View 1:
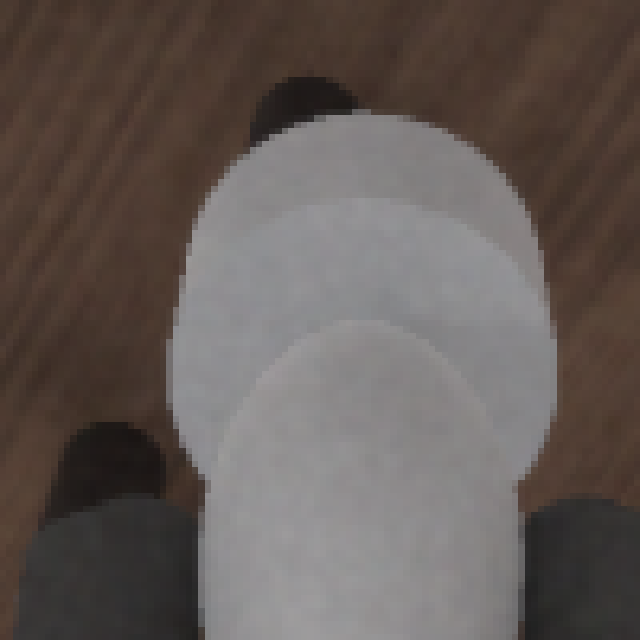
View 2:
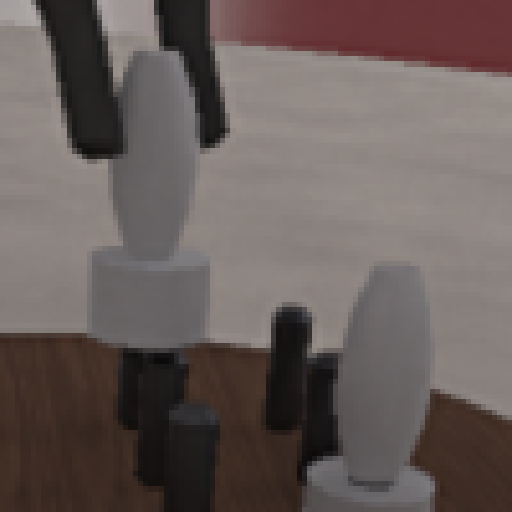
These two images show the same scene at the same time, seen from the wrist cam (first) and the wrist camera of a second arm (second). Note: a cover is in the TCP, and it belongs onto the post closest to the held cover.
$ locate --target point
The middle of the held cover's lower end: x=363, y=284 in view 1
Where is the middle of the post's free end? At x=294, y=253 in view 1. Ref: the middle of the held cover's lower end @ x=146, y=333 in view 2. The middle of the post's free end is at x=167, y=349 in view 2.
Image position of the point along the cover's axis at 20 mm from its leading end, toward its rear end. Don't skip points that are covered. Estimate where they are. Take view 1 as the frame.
x=362, y=457
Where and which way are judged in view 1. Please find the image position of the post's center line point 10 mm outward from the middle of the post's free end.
x=285, y=323
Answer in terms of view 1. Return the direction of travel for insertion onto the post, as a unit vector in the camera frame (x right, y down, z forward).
[0.01, -0.50, 0.87]
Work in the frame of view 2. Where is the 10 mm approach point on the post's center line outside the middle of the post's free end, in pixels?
x=171, y=287
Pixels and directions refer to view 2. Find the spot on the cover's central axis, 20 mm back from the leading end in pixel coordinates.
x=151, y=206
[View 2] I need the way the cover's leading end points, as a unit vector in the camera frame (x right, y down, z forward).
[0.00, 0.97, 0.26]
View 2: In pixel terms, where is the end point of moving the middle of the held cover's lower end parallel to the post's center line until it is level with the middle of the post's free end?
x=145, y=351
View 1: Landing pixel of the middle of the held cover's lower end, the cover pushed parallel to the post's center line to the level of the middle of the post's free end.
x=364, y=265
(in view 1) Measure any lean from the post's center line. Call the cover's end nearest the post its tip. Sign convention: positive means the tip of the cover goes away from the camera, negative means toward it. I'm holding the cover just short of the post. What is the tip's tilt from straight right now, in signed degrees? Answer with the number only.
-2
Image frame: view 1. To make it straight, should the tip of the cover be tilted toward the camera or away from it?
The tip should be tilted 2° away from the camera.
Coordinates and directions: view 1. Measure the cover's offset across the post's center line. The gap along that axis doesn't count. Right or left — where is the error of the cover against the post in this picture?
Right
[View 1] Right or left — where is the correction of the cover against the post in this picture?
Left
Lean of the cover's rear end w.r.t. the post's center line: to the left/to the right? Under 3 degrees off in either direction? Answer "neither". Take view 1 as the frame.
neither
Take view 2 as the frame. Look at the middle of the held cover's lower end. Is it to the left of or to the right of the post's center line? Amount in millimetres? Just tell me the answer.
3.4 mm left
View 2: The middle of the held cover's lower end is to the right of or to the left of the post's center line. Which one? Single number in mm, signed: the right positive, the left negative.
-3.4
